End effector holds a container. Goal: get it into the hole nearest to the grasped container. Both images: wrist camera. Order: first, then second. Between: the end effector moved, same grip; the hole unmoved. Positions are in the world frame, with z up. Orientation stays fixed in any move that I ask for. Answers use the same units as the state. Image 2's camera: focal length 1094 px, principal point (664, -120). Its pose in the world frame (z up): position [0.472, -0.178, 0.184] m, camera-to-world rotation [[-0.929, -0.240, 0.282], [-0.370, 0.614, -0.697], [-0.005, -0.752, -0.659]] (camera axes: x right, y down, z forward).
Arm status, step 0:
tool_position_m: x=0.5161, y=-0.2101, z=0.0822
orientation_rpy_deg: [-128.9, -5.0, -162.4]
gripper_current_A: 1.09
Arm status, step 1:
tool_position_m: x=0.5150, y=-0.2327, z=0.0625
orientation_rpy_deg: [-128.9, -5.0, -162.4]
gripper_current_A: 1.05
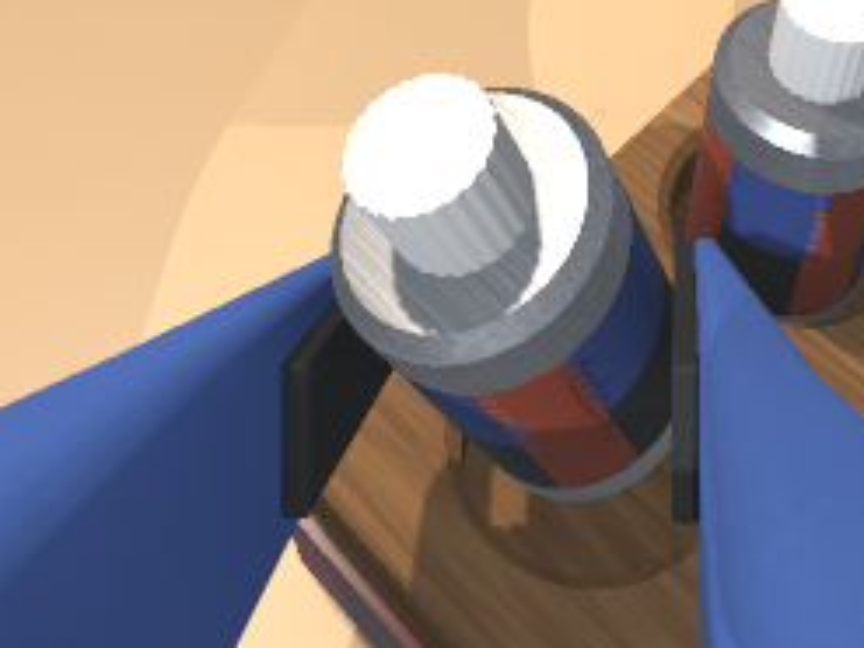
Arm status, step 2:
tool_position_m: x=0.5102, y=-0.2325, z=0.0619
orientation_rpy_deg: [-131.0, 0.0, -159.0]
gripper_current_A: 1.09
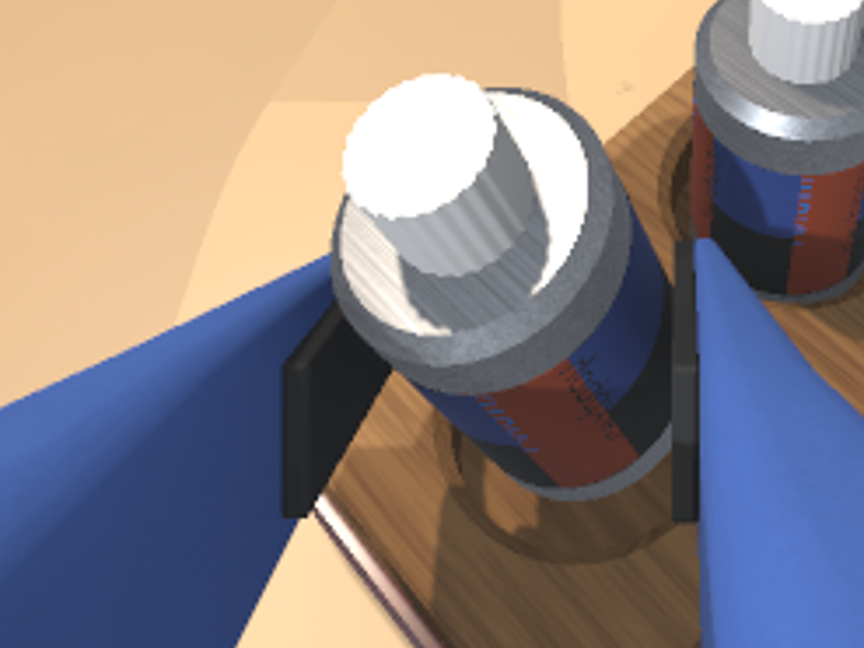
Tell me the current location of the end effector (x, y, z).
x=0.5102, y=-0.2325, z=0.0619

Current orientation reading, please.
[-131.0, 0.0, -159.0]

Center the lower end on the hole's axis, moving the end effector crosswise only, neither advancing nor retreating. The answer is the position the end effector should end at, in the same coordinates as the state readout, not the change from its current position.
x=0.5117, y=-0.2329, z=0.0619

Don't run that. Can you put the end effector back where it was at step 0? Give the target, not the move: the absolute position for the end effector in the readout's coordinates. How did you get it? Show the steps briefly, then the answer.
Now at x=0.5102, y=-0.2325, z=0.0619
Move by x=0.0059, y=0.0224, z=0.0203
x: 0.5102 + 0.0059 = 0.5161
y: -0.2325 + 0.0224 = -0.2101
z: 0.0619 + 0.0203 = 0.0822
So: x=0.5161, y=-0.2101, z=0.0822
